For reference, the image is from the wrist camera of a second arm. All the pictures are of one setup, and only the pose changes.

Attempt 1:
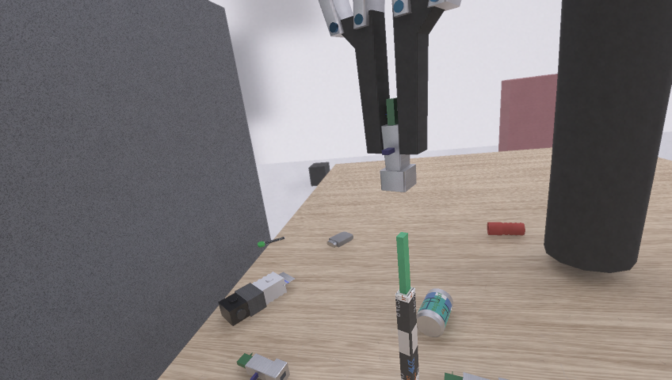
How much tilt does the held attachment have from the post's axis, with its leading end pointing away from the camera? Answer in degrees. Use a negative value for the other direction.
-0.1

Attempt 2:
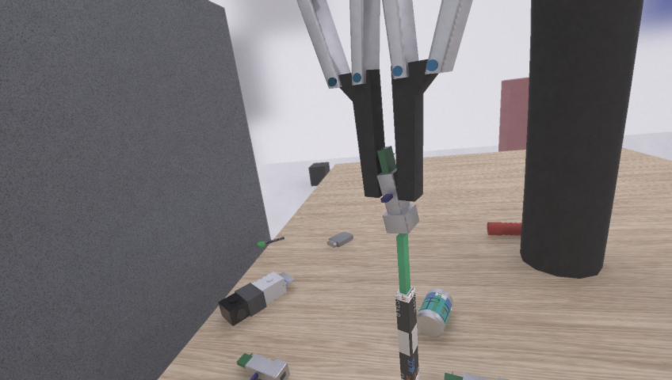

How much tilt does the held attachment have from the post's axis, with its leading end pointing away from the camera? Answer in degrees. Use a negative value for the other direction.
-1.7
